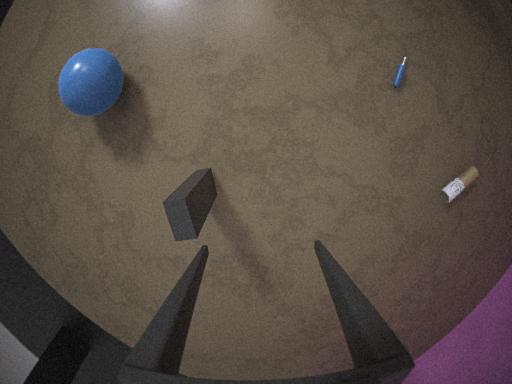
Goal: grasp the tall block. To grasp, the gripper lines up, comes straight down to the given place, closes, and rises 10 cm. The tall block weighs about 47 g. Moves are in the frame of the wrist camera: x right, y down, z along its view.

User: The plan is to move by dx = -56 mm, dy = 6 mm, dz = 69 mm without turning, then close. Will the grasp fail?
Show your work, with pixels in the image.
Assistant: Open fingertips: (164, 235) and (231, 234)
Their height above the table: 60 mm
Way in: clear.
Between the pads: nothing. They close 11 mm to the side of it.
Answer: Yes

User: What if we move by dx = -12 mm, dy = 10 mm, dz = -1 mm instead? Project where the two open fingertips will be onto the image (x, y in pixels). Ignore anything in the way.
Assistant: (189, 265) and (294, 262)

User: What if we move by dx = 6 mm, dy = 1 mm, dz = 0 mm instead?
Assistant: (218, 251) and (324, 246)

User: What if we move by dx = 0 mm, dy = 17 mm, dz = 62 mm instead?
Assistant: (223, 250) and (296, 247)

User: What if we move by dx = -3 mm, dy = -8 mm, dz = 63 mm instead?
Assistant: (219, 222) and (293, 219)

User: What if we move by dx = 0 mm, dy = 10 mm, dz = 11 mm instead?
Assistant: (212, 260) and (310, 255)

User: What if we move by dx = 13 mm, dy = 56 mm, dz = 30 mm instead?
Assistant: (236, 308) and (317, 303)

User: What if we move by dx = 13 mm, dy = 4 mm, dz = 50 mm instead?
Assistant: (237, 240) and (315, 235)

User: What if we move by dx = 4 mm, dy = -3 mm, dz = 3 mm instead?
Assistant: (215, 243) and (319, 238)
